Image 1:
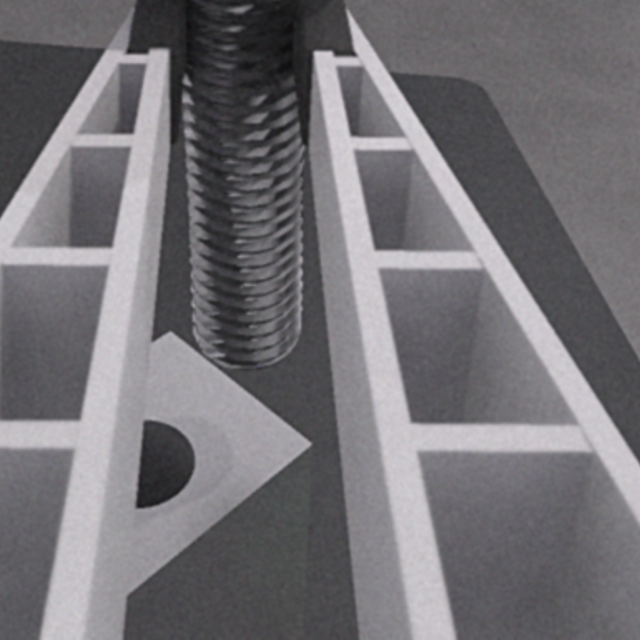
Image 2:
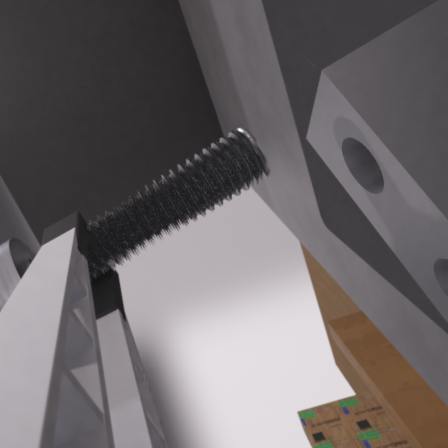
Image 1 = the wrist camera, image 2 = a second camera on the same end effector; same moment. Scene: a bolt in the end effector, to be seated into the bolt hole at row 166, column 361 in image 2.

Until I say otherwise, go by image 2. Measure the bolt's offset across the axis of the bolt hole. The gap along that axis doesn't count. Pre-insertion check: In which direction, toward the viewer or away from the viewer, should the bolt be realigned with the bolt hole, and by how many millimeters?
Away from the viewer, 1.5 mm

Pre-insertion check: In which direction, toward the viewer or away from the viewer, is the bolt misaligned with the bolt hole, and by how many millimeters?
Toward the viewer, 1.5 mm

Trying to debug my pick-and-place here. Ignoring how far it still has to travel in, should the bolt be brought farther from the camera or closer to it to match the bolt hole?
Farther

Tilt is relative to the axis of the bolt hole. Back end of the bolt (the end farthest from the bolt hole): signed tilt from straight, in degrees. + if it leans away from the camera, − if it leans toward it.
-2°

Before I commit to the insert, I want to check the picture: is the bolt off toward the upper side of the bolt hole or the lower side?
It's off toward the upper side in the picture.

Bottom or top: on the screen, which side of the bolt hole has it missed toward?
top

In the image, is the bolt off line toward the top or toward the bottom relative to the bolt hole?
Toward the top

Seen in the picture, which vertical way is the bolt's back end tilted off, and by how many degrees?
Down, 2°

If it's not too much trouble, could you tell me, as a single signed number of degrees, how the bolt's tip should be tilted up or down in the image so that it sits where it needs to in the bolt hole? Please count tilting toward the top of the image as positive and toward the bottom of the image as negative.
-2°

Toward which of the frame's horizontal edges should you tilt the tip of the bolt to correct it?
Toward the bottom edge
